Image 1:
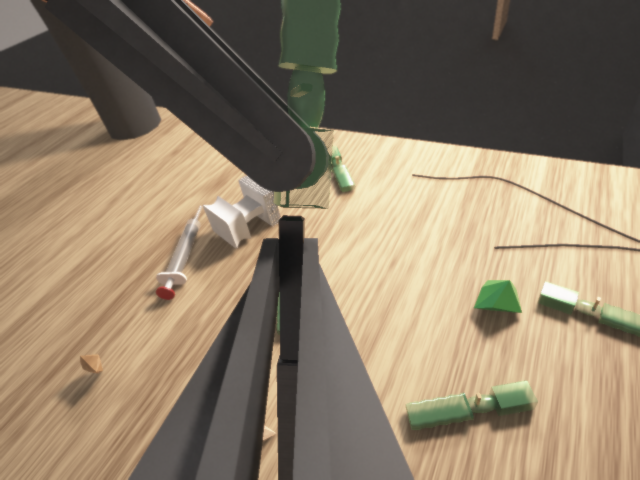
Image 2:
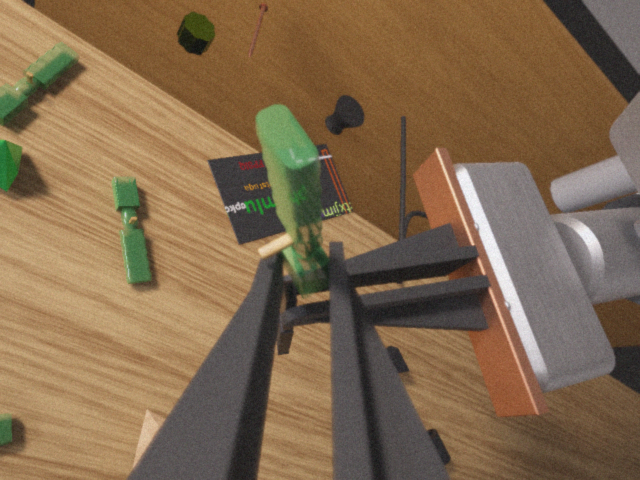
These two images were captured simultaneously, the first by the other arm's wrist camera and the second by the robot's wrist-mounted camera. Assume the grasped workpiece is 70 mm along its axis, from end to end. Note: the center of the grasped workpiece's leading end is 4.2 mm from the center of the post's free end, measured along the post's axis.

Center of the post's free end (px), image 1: (291, 216)
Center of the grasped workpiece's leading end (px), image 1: (300, 206)
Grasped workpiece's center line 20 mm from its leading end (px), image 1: (304, 131)
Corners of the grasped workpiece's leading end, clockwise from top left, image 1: (273, 203), (318, 205), (329, 209), (281, 207)
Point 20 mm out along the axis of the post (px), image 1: (291, 146)
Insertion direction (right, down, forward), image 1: [-0.02, 0.96, 0.29]
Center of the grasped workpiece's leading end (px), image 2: (306, 275)
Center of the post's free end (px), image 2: (290, 290)
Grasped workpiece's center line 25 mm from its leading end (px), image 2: (302, 243)
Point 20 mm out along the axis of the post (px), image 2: (293, 269)
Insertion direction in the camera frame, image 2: [-0.11, 0.39, 0.91]
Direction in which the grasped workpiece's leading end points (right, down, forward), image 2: [0.02, 0.41, 0.91]
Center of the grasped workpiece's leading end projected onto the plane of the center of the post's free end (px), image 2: (305, 279)
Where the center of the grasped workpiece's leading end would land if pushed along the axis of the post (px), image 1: (300, 221)
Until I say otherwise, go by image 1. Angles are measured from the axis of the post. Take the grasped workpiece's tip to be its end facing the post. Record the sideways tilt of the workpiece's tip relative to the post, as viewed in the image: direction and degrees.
Left, 3°
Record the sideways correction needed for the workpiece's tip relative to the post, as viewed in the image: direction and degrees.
Right, 3°
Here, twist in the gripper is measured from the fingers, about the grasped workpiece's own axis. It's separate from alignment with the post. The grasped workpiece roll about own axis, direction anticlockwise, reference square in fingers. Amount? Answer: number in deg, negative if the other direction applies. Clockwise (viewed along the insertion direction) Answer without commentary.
30
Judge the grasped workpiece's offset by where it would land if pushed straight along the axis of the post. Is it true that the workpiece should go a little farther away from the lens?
Yes
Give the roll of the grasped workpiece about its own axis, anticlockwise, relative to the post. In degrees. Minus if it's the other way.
22
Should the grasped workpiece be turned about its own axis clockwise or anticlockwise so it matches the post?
Clockwise
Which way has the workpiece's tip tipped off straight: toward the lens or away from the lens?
Toward the lens, by 7°.
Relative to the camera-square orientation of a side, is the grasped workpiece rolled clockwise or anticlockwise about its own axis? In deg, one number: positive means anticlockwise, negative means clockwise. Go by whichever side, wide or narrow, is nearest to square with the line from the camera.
16
